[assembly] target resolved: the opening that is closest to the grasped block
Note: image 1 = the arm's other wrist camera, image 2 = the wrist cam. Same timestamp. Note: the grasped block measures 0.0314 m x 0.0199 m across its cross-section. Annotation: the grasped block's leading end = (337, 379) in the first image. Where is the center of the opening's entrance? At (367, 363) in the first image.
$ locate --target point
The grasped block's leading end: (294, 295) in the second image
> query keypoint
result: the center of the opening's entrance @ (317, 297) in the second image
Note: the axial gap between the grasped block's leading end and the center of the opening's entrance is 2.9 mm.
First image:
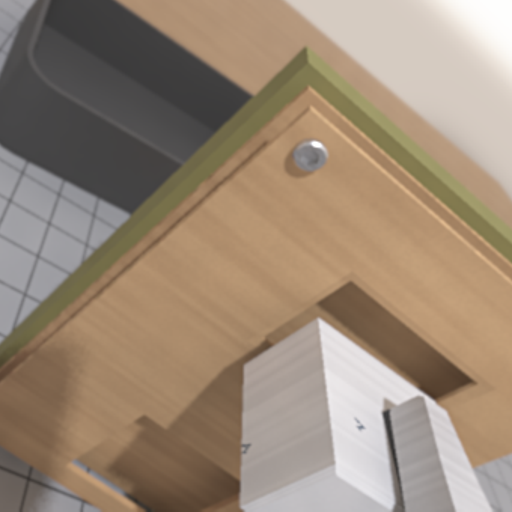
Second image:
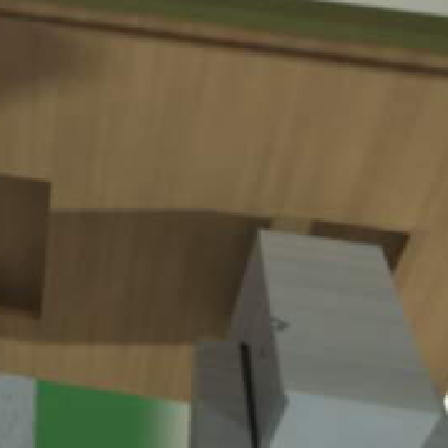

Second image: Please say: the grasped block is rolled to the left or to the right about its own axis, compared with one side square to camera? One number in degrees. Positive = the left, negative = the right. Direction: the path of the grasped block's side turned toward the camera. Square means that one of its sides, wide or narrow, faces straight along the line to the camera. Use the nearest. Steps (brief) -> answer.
Across its leading end, its midline runs from (244, 287) to (346, 302)
Square to the camera, that would run from (243, 299) to (348, 290)
So it's rolled about 21° to the right
Answer: -21

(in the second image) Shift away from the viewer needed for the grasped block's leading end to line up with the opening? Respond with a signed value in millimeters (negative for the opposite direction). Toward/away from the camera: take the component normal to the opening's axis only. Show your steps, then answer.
The second image: leading end at (294, 295), opening at (317, 297)
The first image: leading end at (337, 379), opening at (367, 363)
Let g be the gap along the axis, d the offset away from the second image's camera, and s the offset to the right in the second image
s ≈ -3.9 mm
In the second image it looks -0.9 mm out along the axis: 0.77 g + 0.64 d + 0.01 s = -0.9
In the first image it looks -6.1 mm across the axis (right is positive): 0.85 d + 0.52 s = -6.1
Solving: g = 2.9 mm, d = -4.8 mm
Answer: +4.8

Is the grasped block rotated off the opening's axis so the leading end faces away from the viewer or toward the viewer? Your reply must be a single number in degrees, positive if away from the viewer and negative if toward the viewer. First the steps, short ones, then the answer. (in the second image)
If it were straight, the grasped block would be seen about 50° from end-on
It's seen about 53° from end-on
Its rear end leans 53 - 50 = 3° away from the viewer, so its leading end points toward the viewer
Answer: -3

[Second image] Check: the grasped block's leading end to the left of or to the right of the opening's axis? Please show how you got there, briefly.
Leading end at (294, 295), opening at (317, 297)
Gap along the axis ≈ 2.9 mm
Pushed straight in, it lands at (292, 282)
Its miss has a component of 21.7 px to the left
Scale that way ≈ 5.61 px/mm
Offset = 21.7 / 5.61 = 3.9 mm
Answer: left
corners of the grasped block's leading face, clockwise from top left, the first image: (250, 361), (317, 318), (427, 397), (355, 432)
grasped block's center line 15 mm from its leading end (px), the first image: (348, 453)
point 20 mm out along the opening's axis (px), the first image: (383, 461)
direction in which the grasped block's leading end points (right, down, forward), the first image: [0.16, -0.51, 0.84]
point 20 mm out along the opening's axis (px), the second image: (345, 404)
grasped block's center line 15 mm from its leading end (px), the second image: (310, 377)
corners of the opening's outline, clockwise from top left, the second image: (275, 217), (413, 237), (354, 367), (235, 348)
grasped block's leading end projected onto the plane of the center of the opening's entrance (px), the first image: (336, 367)

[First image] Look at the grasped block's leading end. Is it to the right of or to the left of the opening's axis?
left

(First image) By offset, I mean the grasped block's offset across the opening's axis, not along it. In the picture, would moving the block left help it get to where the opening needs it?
No

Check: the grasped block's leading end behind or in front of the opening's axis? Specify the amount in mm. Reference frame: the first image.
1.0 mm behind
